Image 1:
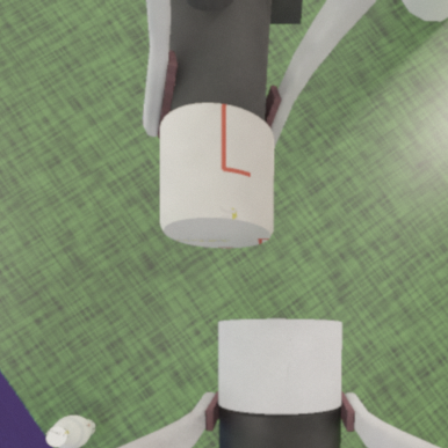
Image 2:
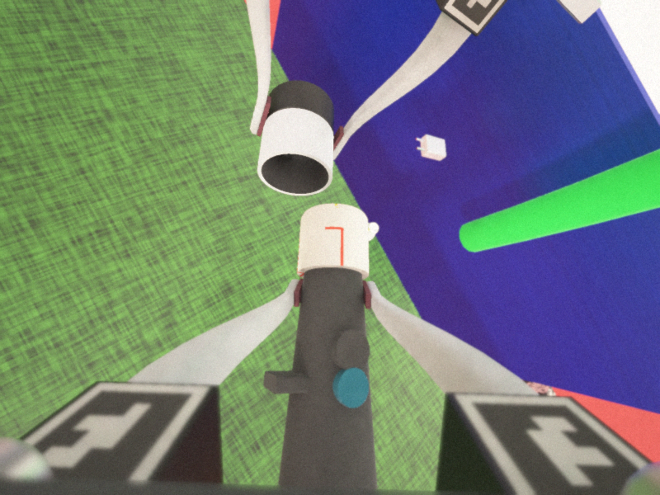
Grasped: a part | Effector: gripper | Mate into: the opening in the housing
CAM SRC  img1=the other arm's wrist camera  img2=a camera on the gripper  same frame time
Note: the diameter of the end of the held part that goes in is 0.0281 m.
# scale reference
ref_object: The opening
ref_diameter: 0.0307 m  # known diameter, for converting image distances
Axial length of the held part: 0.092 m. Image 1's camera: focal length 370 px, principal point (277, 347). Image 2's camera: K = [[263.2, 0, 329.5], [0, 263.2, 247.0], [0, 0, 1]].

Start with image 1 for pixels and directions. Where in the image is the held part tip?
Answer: (218, 234)

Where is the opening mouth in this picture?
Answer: (280, 322)

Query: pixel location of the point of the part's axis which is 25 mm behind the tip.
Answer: (218, 136)

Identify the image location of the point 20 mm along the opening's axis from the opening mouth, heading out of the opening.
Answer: (280, 251)

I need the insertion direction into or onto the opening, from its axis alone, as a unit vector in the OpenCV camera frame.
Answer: [0.00, 1.00, 0.02]

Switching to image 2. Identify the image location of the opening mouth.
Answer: (295, 176)

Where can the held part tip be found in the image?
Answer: (334, 219)

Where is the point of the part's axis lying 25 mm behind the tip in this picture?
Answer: (332, 276)

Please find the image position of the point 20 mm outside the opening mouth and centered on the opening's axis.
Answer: (292, 215)

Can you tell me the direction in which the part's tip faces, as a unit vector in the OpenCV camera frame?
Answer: [0.03, -0.94, 0.34]

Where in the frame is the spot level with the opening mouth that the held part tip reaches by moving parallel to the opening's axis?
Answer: (335, 175)

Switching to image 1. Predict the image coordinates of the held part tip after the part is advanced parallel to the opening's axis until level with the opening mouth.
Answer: (218, 320)

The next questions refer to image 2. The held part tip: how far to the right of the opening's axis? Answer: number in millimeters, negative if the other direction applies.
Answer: 18.2

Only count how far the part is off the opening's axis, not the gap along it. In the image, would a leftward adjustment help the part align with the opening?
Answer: Yes

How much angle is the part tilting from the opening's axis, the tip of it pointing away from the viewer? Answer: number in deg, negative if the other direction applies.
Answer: 0.0

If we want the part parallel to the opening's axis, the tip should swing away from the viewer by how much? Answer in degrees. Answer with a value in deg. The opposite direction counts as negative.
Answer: 0.0

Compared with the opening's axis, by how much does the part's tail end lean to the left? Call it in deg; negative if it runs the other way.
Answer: 0.0

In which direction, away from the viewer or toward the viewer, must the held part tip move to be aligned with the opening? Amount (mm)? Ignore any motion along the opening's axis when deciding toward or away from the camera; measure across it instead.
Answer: 2.8 mm away

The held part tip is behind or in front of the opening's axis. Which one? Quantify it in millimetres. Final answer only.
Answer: 2.8 mm in front
